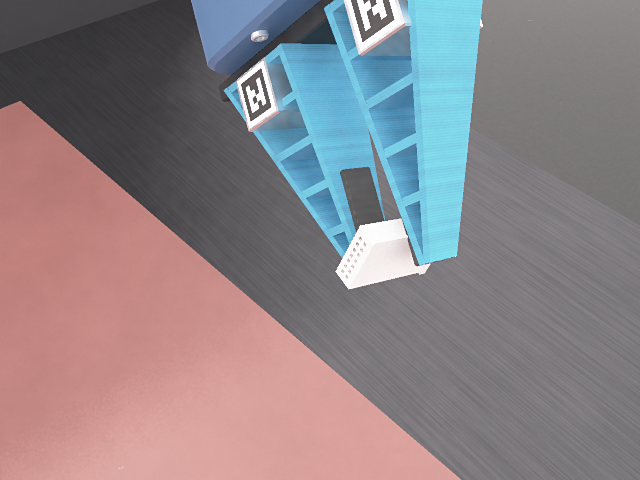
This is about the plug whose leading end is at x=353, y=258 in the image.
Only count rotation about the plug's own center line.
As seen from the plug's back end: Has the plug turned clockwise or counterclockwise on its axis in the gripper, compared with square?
clockwise
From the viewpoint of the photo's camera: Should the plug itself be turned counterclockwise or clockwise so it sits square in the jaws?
clockwise
